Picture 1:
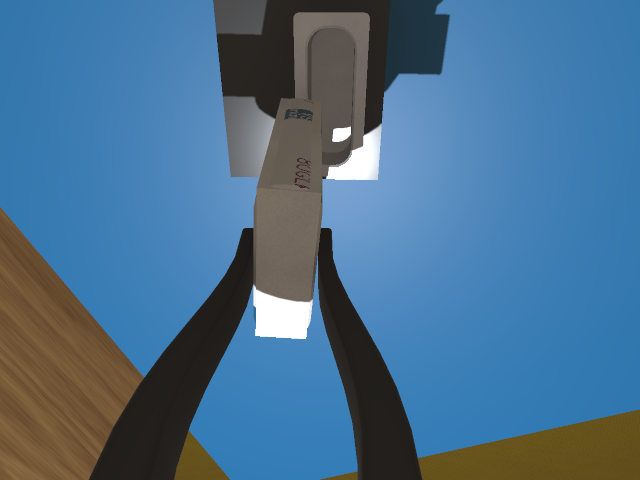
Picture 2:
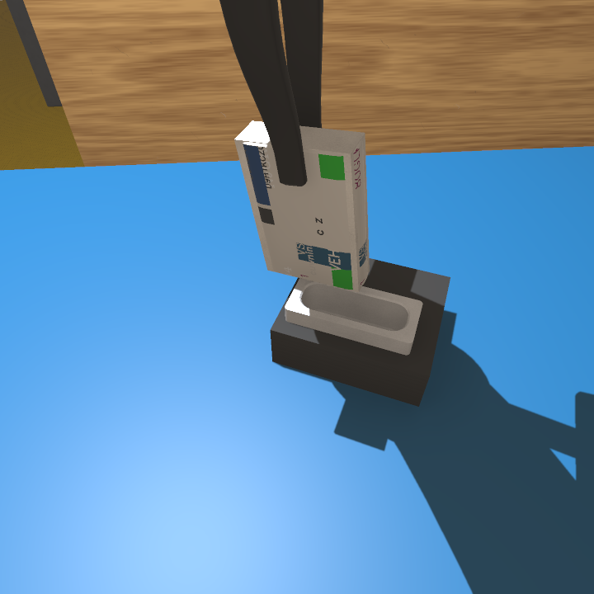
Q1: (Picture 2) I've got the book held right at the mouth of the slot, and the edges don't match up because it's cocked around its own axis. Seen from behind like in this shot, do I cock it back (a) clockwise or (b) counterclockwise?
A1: b
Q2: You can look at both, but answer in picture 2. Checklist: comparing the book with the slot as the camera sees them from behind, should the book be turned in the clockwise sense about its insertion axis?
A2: No
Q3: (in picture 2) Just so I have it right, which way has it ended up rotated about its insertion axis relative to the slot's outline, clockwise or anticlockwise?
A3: Clockwise
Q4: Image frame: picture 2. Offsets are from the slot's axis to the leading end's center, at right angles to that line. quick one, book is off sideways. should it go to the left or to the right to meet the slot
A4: to the right
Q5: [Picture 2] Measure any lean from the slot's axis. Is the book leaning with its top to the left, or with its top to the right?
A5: Top to the left
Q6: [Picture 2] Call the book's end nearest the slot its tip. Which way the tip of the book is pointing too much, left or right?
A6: It points too much to the right.
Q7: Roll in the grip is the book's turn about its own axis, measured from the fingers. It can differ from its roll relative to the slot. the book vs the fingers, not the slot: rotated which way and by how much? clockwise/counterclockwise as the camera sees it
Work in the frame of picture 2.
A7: clockwise, 5°
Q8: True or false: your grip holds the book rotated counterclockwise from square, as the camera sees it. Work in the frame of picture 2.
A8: False
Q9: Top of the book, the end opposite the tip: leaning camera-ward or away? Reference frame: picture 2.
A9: Camera-ward
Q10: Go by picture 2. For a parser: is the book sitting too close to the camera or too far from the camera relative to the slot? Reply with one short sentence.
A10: It is too far from the camera.
